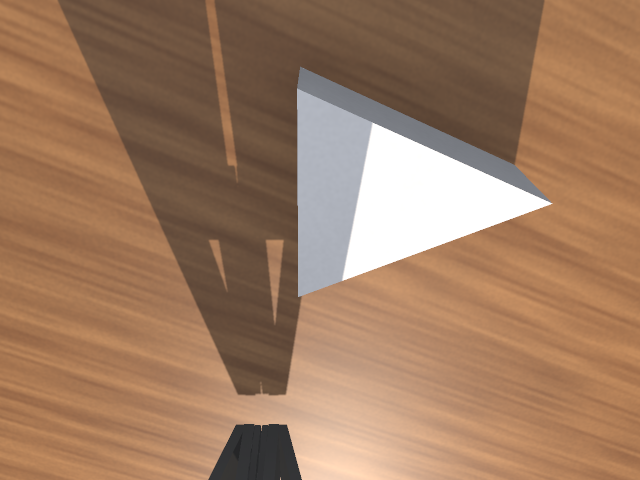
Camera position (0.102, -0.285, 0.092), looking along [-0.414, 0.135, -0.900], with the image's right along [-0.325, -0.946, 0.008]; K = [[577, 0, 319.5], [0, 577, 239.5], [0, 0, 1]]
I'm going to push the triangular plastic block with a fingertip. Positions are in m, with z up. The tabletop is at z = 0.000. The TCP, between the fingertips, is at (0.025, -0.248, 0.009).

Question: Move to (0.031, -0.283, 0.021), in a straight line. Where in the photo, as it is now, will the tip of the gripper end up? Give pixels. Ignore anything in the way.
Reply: (442, 428)

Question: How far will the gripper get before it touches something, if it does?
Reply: All the way
